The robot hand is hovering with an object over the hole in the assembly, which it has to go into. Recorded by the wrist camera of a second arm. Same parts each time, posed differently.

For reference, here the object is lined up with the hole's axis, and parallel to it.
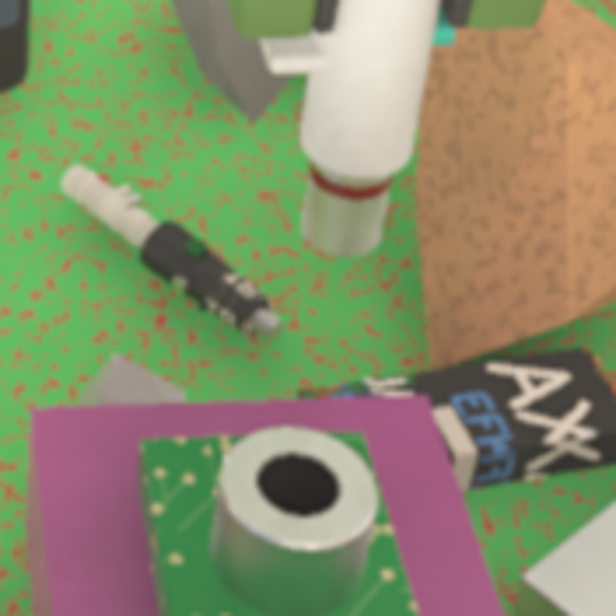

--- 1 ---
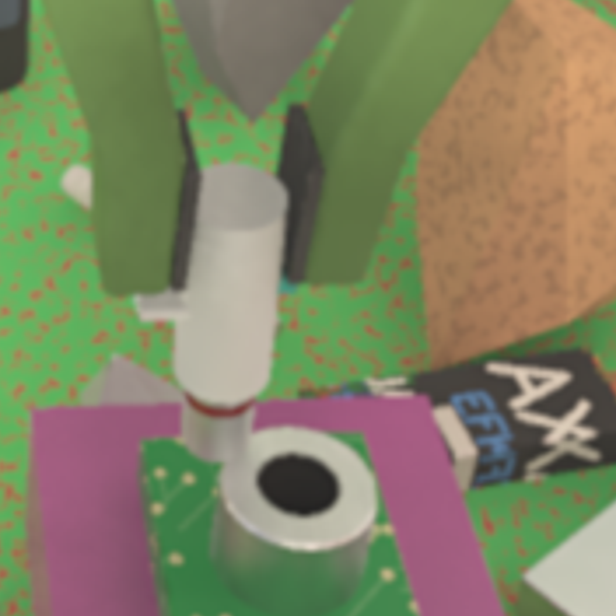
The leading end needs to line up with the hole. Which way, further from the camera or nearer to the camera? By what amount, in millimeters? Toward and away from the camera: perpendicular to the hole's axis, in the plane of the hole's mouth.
nearer, 5.8 mm

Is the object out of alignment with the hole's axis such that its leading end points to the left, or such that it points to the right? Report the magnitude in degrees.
right, 2 degrees

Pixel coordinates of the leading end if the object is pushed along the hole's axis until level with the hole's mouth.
[215, 439]

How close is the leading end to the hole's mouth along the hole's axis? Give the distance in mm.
0.6 mm

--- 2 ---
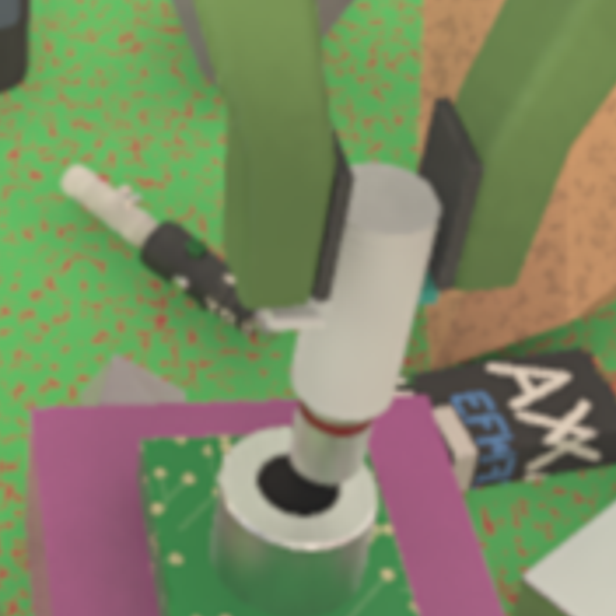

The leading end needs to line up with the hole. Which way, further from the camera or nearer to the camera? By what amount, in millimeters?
further, 4.0 mm

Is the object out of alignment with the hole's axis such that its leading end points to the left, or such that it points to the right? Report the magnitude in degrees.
left, 2 degrees

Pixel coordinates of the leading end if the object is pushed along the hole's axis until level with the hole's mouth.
[315, 509]

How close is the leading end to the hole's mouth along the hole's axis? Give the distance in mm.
11.0 mm

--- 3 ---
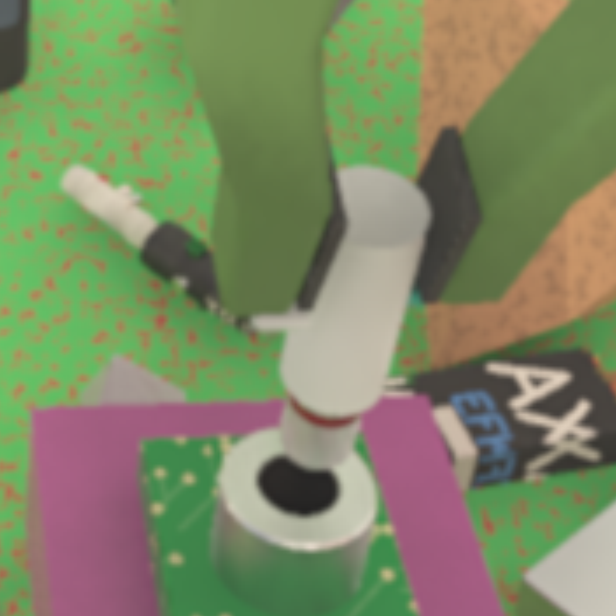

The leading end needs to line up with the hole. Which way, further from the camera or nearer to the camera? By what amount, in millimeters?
further, 3.3 mm

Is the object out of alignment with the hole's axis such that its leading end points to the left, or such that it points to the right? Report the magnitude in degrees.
left, 2 degrees

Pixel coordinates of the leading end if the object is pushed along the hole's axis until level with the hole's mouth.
[305, 503]

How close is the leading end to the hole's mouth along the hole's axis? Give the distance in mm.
13.1 mm

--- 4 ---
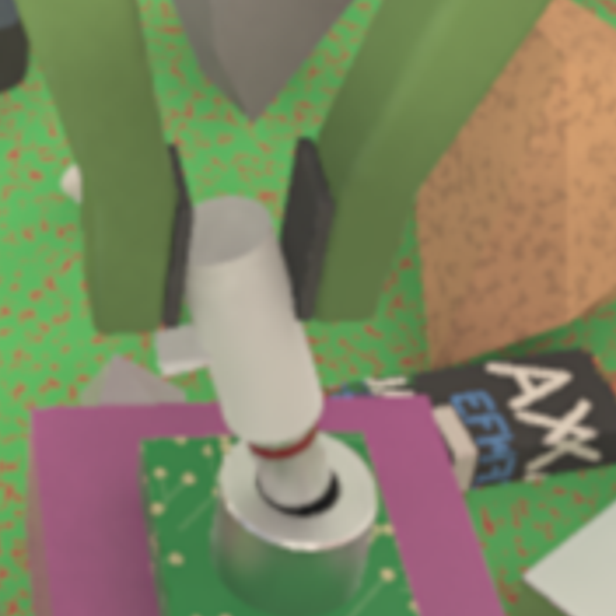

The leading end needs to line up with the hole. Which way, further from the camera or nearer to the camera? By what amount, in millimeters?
further, 1.4 mm

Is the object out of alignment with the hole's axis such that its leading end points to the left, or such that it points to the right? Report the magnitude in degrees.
right, 18 degrees

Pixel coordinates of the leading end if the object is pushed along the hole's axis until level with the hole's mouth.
[294, 490]

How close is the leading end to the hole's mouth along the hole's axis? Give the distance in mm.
2.3 mm

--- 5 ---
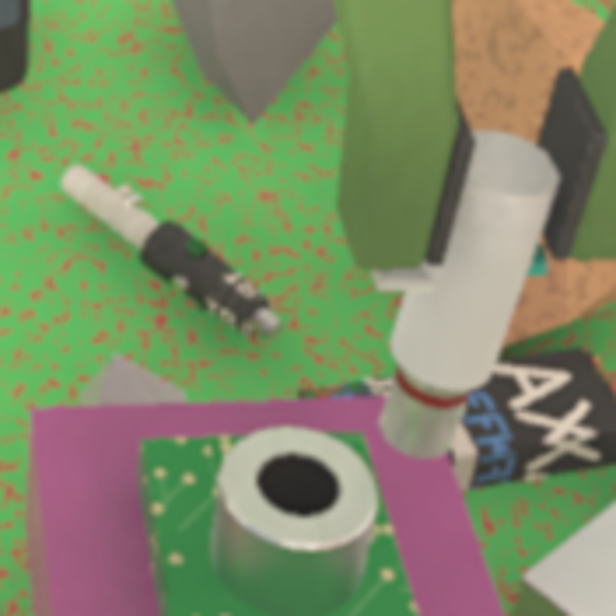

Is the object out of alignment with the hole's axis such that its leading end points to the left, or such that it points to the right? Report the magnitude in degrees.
left, 5 degrees

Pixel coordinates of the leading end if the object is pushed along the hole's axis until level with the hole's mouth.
[402, 496]

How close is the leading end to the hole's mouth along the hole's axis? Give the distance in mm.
13.4 mm

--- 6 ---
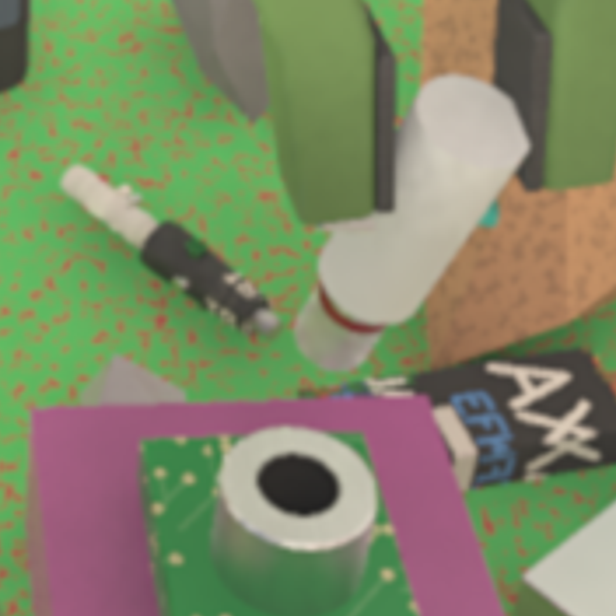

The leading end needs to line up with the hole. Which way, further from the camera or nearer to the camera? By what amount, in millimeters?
further, 2.0 mm

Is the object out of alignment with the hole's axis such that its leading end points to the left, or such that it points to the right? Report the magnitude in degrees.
left, 15 degrees

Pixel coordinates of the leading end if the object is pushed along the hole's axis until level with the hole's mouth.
[303, 495]

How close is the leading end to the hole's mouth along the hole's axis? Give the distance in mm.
31.3 mm

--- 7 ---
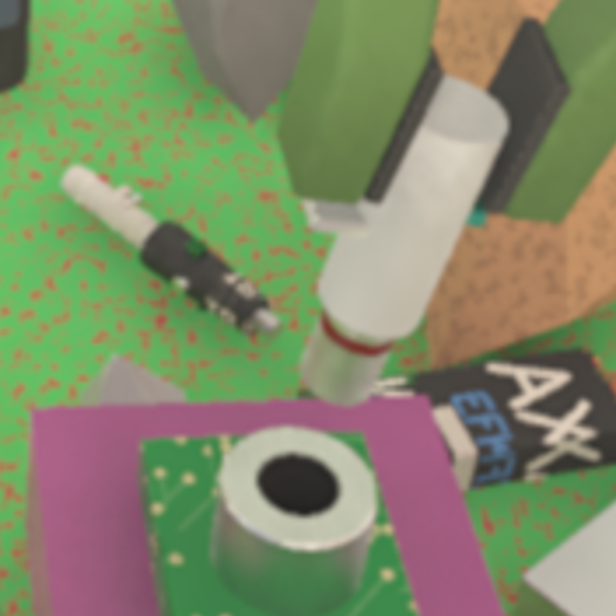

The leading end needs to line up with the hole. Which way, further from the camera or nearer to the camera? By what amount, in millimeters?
further, 2.2 mm

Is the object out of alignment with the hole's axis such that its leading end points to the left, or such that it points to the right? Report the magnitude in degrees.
left, 10 degrees

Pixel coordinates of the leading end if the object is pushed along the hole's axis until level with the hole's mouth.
[313, 498]

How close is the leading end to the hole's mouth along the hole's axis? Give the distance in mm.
24.6 mm
